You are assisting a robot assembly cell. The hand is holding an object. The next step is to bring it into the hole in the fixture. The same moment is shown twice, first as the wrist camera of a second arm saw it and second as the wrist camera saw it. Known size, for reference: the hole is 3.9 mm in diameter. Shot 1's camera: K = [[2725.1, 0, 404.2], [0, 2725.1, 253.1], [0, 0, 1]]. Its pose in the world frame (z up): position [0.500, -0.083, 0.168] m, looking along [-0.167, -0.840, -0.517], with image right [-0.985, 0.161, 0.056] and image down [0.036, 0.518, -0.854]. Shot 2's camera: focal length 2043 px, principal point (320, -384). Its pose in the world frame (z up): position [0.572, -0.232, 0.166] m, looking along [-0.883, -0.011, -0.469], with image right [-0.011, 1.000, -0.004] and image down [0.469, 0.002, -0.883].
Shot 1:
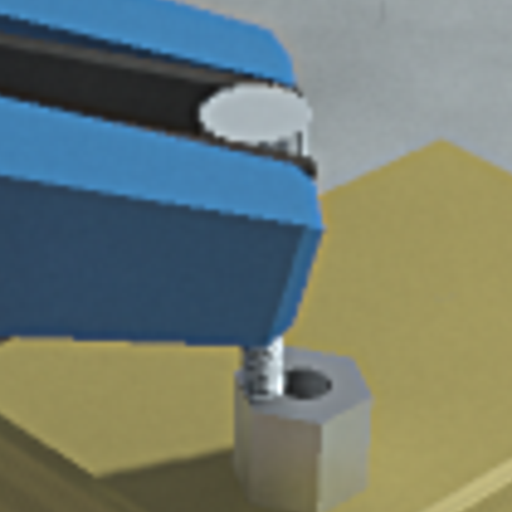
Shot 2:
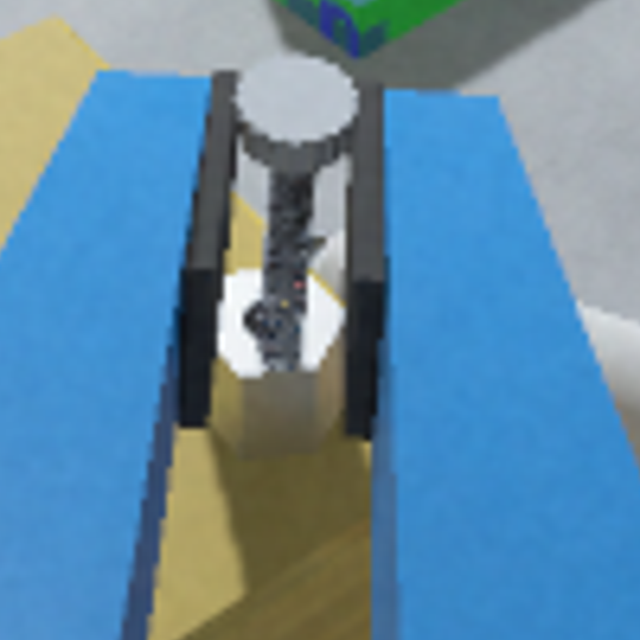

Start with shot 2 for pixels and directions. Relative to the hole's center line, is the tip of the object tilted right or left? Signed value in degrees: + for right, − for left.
-3
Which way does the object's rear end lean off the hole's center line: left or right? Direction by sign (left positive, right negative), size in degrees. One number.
-3
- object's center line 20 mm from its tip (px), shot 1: (256, 141)
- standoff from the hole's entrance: 0.3 mm
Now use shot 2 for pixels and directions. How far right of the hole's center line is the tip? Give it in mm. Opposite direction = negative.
0.5
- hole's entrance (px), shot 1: (303, 383)
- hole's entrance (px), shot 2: (271, 319)
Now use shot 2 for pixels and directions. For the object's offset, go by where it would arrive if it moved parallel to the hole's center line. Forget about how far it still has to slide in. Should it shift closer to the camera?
No
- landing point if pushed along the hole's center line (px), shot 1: (262, 390)
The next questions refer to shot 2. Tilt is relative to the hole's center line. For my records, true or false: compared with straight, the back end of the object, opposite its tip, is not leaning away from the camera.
True
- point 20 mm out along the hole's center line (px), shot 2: (266, 80)
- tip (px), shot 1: (262, 387)
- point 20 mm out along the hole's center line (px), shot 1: (314, 128)
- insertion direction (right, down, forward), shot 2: [0.00, 0.88, 0.47]
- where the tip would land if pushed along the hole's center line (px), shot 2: (280, 355)
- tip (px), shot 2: (279, 352)
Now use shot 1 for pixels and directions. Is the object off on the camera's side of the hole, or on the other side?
the camera's side
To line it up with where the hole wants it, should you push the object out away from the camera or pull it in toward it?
Push out
